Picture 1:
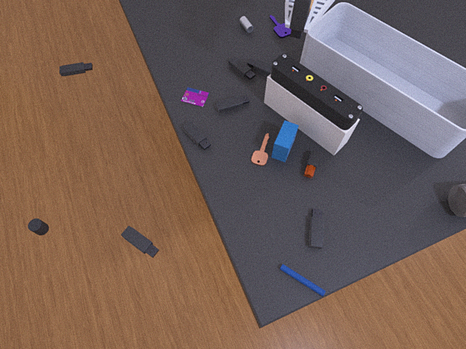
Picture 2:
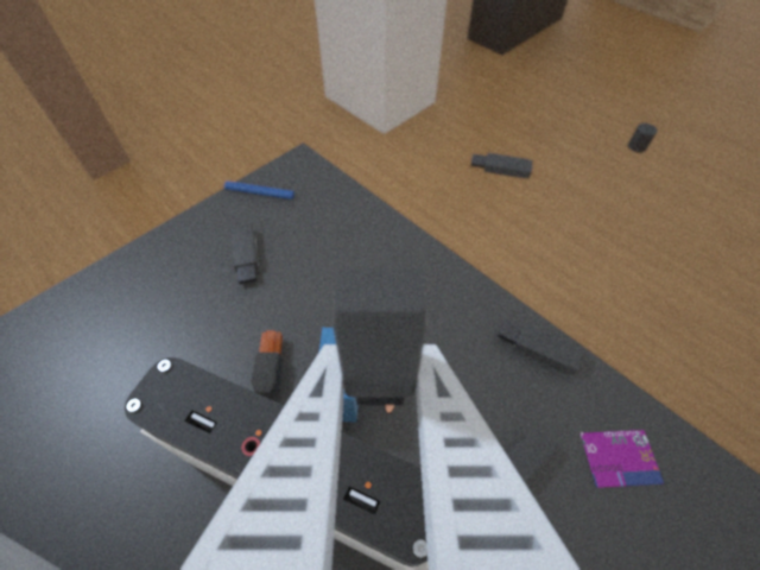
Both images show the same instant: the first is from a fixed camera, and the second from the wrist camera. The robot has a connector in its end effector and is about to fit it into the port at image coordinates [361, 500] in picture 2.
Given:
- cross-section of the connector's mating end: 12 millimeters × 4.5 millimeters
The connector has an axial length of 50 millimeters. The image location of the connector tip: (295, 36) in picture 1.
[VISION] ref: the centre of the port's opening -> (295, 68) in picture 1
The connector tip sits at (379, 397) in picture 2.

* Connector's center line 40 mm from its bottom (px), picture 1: (302, 5)
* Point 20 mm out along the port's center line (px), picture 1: (298, 56)
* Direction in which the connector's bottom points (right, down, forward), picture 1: [0.00, 0.45, 0.90]
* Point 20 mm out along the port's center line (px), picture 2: (359, 490)
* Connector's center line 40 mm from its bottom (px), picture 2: (380, 319)
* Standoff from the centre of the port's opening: 61.8 mm
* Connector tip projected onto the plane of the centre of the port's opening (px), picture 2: (379, 455)
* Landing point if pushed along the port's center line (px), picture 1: (287, 75)
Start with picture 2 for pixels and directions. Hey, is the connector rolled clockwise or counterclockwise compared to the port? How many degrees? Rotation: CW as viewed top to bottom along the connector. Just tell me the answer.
Counterclockwise, 24 deg
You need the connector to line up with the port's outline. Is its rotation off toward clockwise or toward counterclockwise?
It's off toward counterclockwise.
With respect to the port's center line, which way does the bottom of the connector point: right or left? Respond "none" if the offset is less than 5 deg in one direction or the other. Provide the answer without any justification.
none
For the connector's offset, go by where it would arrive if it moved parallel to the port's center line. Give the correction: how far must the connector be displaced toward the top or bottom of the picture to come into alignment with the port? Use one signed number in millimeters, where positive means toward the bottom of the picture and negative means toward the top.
+15.0 mm
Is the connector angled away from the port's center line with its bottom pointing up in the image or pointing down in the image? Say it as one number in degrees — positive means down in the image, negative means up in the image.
0
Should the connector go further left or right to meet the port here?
left
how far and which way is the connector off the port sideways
6.4 mm right
